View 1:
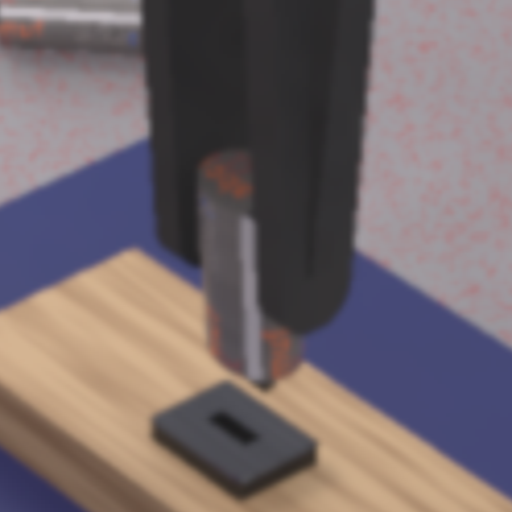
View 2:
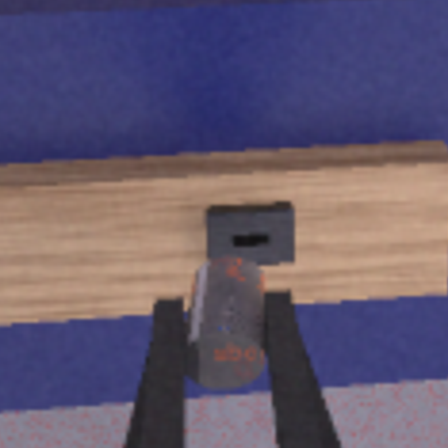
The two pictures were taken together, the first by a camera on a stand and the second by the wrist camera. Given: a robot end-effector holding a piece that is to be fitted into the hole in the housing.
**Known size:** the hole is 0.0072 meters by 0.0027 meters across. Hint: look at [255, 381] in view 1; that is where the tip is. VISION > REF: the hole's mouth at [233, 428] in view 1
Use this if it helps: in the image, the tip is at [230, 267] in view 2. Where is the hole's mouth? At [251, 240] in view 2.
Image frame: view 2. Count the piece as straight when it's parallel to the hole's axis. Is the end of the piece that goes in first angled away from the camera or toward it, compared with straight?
away

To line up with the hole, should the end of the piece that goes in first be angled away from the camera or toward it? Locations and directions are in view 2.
toward

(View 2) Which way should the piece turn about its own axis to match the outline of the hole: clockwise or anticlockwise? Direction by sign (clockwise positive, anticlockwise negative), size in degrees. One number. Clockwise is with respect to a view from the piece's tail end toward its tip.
0

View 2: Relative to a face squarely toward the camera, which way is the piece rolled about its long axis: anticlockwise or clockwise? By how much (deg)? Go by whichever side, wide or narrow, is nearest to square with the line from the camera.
Hard to tell from this view: probably between 2° clockwise and 29° anticlockwise. I'd look again from closer, or from another side.

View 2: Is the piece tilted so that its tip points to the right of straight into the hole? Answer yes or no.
yes

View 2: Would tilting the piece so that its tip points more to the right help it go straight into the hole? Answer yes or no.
no
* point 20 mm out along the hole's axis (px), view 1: [235, 287]
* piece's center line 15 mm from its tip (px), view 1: [251, 284]
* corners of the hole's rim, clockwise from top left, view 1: [205, 418], [222, 409], [262, 437], [245, 446]
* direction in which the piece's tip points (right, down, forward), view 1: [0.12, 0.69, 0.71]
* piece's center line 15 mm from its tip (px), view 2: [227, 310]
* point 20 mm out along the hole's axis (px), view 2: [258, 303]
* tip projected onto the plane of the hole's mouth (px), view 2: [228, 239]
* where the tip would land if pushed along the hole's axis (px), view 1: [255, 446]

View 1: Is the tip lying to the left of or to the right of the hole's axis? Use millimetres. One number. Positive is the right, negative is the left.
2.5
